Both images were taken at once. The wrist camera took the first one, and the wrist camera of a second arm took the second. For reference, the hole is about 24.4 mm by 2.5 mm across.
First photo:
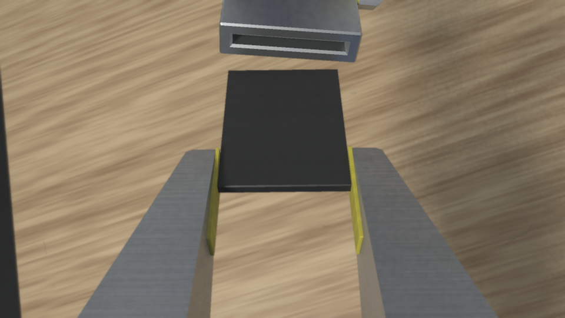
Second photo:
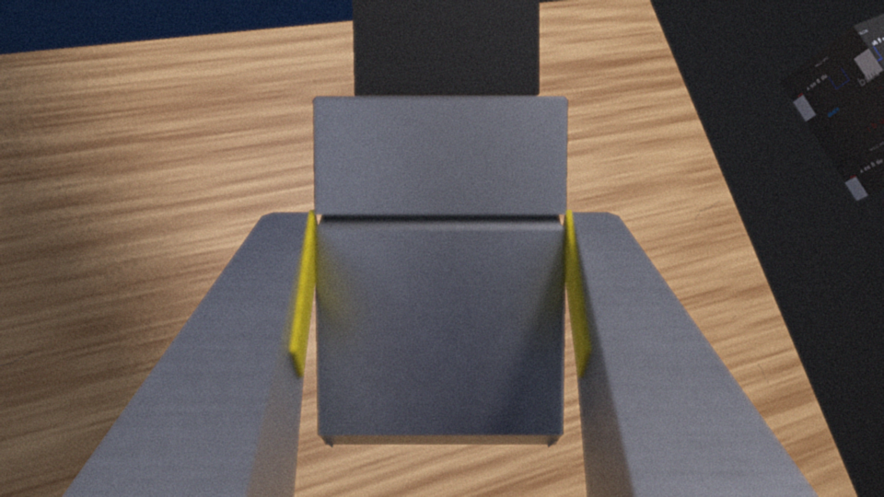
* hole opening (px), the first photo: (289, 44)
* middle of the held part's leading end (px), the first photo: (282, 72)
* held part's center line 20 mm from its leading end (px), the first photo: (283, 139)
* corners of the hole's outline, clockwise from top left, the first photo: (232, 35), (347, 43), (345, 53), (232, 45)
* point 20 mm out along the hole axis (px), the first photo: (290, 110)
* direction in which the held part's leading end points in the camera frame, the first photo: [-0.01, -0.76, 0.65]
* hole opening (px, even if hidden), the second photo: (440, 99)
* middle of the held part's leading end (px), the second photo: (447, 95)
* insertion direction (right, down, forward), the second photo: [0.00, 1.00, 0.08]
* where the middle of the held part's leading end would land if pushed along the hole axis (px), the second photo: (447, 104)
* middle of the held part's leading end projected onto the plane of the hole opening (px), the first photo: (282, 69)

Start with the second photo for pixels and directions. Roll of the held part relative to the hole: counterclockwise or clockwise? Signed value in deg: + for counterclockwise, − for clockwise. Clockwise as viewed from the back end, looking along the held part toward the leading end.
+5

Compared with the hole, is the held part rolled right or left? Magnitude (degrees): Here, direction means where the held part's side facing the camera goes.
right, 5°

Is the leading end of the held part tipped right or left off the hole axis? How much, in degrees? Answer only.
right, 1°

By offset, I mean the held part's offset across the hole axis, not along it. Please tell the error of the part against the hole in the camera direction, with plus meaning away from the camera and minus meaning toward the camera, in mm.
+6.9 mm

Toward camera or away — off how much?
6.9 mm away from the camera.
